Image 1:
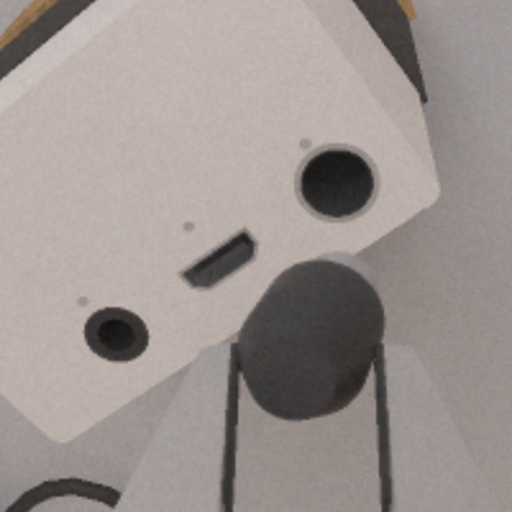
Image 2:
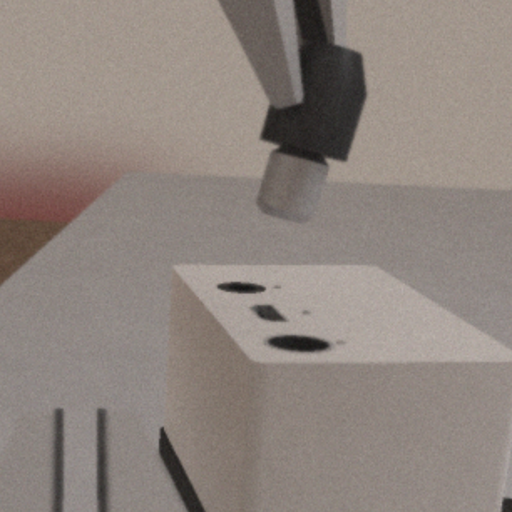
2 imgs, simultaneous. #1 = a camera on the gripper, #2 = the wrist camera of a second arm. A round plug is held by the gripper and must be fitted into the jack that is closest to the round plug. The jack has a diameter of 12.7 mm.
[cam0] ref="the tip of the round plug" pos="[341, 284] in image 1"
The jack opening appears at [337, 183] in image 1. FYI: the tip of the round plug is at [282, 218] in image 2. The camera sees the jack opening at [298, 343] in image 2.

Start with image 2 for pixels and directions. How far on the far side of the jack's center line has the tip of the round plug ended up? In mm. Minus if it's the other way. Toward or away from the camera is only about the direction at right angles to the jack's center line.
+1.5
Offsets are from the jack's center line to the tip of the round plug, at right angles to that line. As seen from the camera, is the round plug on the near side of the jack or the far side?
far
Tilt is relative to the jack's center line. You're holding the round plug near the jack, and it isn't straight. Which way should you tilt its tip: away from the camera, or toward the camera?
away
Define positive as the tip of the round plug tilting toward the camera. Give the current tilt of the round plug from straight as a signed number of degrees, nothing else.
8
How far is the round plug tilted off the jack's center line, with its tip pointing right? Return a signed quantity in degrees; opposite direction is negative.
-12
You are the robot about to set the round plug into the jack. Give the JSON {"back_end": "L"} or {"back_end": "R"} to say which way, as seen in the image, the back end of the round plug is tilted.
{"back_end": "R"}
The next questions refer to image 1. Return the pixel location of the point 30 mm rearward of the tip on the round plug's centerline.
[297, 365]
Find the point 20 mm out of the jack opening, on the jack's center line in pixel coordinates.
[338, 236]
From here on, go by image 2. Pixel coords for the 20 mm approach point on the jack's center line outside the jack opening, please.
[307, 248]
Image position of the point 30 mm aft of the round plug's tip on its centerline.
[326, 70]
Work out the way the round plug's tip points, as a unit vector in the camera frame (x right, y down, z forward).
[-0.25, 0.94, 0.22]
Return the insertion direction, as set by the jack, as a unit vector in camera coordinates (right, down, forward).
[-0.03, 0.94, 0.33]
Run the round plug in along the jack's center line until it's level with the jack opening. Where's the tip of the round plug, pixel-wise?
[272, 339]
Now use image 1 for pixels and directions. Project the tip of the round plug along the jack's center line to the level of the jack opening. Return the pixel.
[339, 213]
